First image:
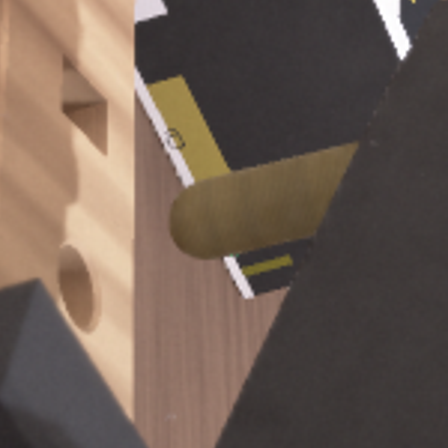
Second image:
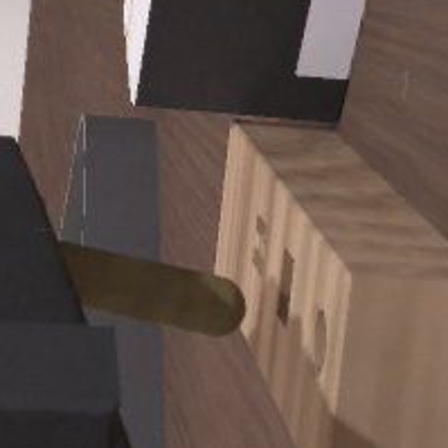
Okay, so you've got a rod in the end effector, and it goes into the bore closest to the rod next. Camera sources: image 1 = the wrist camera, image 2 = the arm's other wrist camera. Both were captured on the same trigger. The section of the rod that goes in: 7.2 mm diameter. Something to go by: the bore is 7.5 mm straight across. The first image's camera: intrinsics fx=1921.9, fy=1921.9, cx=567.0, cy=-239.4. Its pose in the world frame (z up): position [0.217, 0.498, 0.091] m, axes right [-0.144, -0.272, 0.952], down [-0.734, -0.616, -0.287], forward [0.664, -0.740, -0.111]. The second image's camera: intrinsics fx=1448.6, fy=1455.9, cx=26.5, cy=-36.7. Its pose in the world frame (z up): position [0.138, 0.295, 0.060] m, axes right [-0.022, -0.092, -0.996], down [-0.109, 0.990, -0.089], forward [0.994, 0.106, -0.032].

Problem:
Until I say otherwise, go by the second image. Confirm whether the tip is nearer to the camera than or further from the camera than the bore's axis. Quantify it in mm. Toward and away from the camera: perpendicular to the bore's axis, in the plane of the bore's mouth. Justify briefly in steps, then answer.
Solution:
The second image: tip at [244, 312], bore at [317, 340]
The first image: tip at [170, 228], bore at [80, 285]
Let g be the gap along the axis, d the offset away from the second image's camera, and s the offset downward in the second image
s ≈ -2.5 mm
In the second image it looks 8.7 mm out along the axis: 0.97 g + 0.24 d = 8.7
In the first image it looks -2.7 mm across the axis (down is positive): -0.98 d - 0.2 s = -2.7
Solving: g = 8.2 mm, d = 3.3 mm
Answer: further, 3.3 mm

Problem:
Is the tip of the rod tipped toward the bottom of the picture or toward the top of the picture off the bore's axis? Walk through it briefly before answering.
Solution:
Tip at [244, 312]
20 mm back along its center line: [83, 276]
If it were straight, that would be at [79, 299]
The difference has a component of 22.8 px toward the top of the picture
At about 8.54 px/mm, that's 22.8 / 8.54 = 2.7 mm
Its tail end leans asin(2.7 / 20) = 8° that way, so its tip points toward the bottom of the picture
Answer: down
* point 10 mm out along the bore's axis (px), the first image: [184, 256]
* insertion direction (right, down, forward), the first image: [-0.95, 0.29, 0.11]
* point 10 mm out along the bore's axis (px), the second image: [233, 333]
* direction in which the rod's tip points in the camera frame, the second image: [0.98, 0.22, 0.01]
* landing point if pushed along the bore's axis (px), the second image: [311, 318]
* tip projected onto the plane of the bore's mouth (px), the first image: [87, 251]

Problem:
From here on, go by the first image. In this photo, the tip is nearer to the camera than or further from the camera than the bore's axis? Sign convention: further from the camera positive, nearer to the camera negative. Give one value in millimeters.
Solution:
3.1

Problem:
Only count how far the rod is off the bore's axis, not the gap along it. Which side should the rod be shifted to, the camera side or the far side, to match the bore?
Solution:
The camera side, 3.1 mm.

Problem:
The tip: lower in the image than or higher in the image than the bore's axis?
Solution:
higher

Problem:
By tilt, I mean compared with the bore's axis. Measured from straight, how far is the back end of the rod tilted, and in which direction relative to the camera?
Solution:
7°, away from the camera
